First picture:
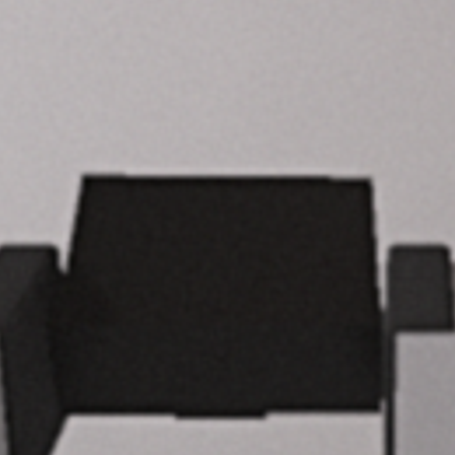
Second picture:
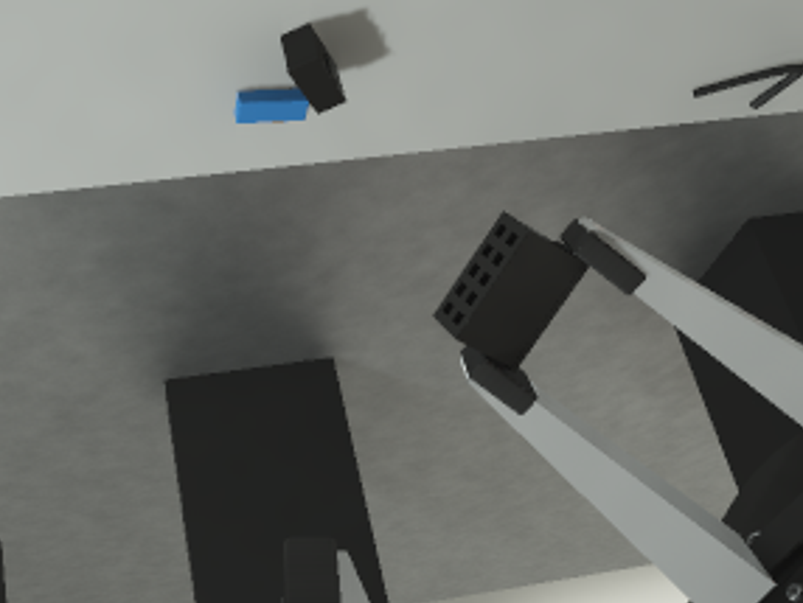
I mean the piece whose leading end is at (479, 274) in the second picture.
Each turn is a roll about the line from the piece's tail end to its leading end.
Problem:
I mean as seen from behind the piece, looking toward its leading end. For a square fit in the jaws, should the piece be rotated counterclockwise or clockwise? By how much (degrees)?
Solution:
Counterclockwise, 5 deg
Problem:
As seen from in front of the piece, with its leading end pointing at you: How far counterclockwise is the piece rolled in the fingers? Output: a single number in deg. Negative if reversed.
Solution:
5
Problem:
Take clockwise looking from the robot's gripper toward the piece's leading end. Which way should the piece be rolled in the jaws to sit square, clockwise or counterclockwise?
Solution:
Counterclockwise
